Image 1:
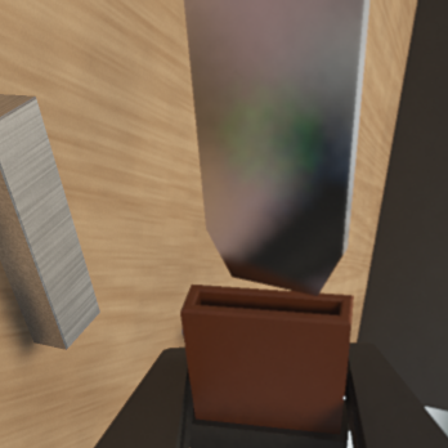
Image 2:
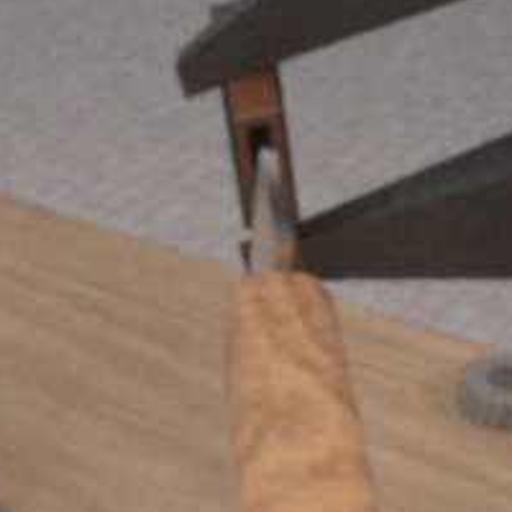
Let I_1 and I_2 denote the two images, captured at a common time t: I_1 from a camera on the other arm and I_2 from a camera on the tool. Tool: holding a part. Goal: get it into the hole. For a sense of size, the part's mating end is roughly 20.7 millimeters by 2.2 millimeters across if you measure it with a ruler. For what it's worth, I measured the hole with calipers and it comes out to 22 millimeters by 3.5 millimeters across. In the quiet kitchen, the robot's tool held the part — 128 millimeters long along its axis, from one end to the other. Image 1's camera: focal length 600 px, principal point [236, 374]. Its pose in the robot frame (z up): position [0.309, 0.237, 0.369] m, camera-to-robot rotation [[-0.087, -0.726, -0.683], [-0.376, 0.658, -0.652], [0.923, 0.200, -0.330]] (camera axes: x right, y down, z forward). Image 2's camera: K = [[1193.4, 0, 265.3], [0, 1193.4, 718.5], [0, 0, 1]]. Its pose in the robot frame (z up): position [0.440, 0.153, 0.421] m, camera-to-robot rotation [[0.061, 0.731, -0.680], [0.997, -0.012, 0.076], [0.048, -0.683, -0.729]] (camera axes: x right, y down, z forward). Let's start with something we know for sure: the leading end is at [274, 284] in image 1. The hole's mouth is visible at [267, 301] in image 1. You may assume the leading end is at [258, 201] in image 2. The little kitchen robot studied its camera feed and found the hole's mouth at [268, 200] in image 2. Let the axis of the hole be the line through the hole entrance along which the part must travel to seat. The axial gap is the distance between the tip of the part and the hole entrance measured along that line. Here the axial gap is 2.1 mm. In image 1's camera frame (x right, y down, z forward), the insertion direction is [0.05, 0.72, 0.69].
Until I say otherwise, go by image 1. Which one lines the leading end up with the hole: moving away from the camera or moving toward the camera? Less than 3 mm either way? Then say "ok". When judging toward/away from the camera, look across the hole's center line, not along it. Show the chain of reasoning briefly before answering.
Image 1: leading end at [274, 284], hole at [267, 301]
Image 2: leading end at [258, 201], hole at [268, 200]
Let g be the gap along the axis, d the offset away from image 1's camera, and s the offset to the right in image 1
s ≈ 1.2 mm
In image 1 it looks 2.5 mm out along the axis: 0.8 g + 0.61 d = 2.5
In image 2 it looks -1.6 mm across the axis (right is positive): -0.99 d - 0.14 s = -1.6
Solving: g = 2.0 mm, d = 1.4 mm
Final answer: ok

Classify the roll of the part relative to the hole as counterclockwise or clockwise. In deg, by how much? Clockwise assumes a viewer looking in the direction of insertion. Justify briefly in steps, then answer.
Across its leading end, its midline runs from [233, 275] to [318, 294]
Matched to the hole, that would run from [229, 281] to [321, 287]
So it's rolled about 14° clockwise
Final answer: 14° clockwise

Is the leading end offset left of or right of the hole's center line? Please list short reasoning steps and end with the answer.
Leading end at [274, 284], hole at [267, 301]
Gap along the axis ≈ 2.1 mm
Pushed straight in, it lands at [275, 296]
Its miss has a component of 7.9 px right
Scale that way ≈ 6.57 px/mm
Offset = 7.9 / 6.57 = 1.2 mm
Final answer: right

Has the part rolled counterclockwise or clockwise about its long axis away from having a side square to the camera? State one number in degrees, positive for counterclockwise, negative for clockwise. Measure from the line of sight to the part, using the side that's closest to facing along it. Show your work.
Across its leading end, its midline runs from [233, 275] to [318, 294]
Square to the camera, that would run from [229, 285] to [321, 283]
So it's rolled about 22° clockwise
Final answer: -22
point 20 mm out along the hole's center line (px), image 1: [264, 177]
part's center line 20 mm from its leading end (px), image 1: [273, 155]
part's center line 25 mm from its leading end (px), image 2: [269, 272]
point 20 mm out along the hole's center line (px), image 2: [277, 255]
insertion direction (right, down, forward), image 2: [-0.06, -0.70, 0.71]
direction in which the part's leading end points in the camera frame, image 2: [-0.06, -0.70, 0.71]
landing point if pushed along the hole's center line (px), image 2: [258, 195]

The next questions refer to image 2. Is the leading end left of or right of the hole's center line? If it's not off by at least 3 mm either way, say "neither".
neither

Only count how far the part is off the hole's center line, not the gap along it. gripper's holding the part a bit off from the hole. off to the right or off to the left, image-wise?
to the left
